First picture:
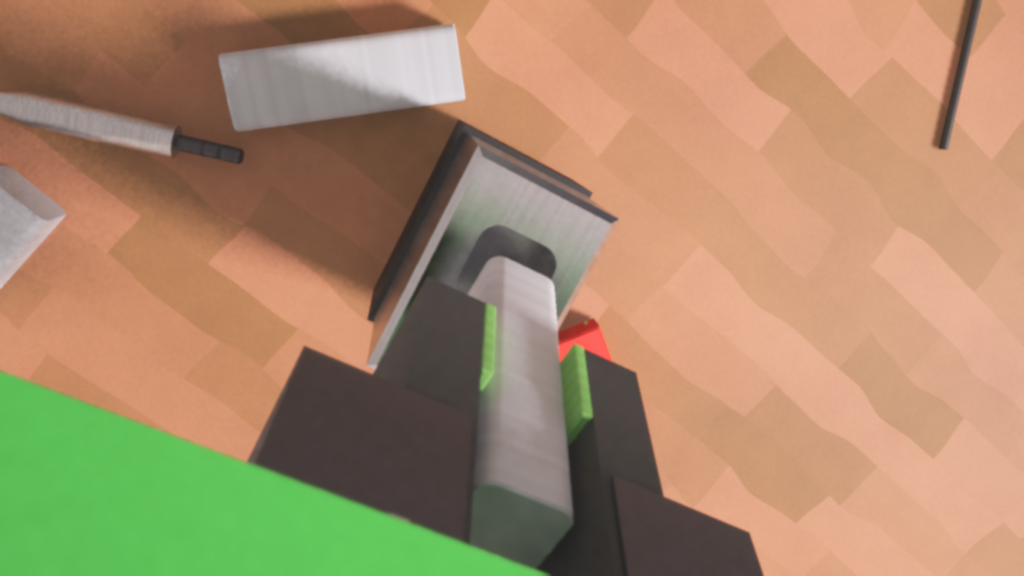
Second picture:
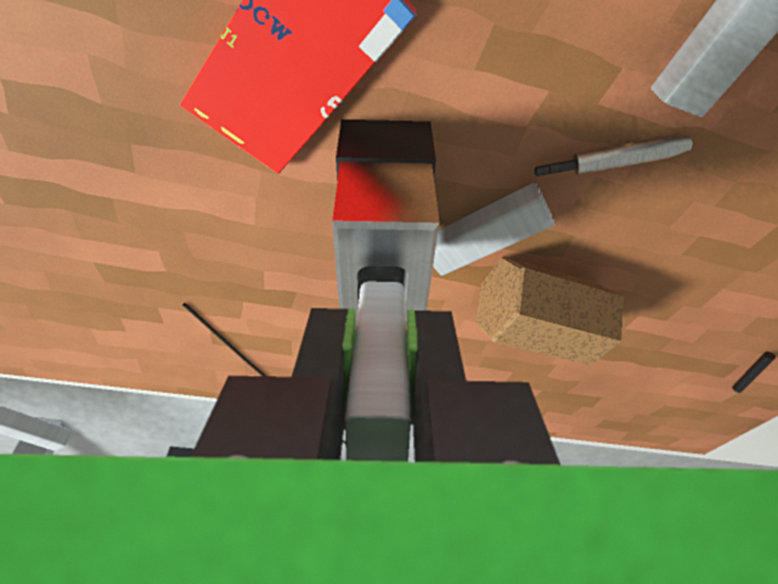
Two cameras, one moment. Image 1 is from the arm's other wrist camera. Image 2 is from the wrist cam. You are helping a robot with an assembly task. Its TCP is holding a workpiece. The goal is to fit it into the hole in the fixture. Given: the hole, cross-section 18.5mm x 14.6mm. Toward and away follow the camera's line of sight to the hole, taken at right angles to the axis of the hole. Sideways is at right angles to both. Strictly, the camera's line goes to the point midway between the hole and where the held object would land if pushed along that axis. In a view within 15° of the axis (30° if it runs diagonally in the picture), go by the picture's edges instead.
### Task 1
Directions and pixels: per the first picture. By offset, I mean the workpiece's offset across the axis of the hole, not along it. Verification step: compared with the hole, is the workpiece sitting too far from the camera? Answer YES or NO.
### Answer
YES
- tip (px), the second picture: (382, 306)
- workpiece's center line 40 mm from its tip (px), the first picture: (497, 486)
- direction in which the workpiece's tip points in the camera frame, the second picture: [0.01, -0.51, 0.86]
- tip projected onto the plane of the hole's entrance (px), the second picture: (382, 285)
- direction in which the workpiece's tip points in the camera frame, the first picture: [0.01, -0.51, 0.86]
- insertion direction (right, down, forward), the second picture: [0.00, -0.74, 0.68]

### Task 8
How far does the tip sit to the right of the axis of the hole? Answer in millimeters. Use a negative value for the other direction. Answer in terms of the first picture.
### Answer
-1
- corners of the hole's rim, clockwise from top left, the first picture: (488, 217), (564, 255), (513, 347), (439, 313)

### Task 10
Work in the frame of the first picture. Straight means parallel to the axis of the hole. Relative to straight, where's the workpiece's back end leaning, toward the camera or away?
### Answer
It's leaning away from the camera.

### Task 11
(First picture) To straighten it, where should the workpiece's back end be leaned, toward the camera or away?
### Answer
It should be leaned toward the camera.
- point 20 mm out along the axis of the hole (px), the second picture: (381, 345)
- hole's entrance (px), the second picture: (382, 289)
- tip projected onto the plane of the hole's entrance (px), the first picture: (497, 291)
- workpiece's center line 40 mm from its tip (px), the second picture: (378, 413)
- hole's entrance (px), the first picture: (501, 284)

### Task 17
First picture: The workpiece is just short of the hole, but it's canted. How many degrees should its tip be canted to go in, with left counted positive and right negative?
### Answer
+11.8°

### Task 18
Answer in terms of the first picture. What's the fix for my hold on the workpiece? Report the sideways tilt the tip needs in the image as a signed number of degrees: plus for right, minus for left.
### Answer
-11.8°
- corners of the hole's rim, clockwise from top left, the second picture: (356, 265), (409, 266), (405, 309), (358, 309)
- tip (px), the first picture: (502, 304)
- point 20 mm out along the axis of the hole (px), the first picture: (516, 319)

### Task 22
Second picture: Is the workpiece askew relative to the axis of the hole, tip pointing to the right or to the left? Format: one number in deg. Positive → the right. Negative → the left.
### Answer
0.8
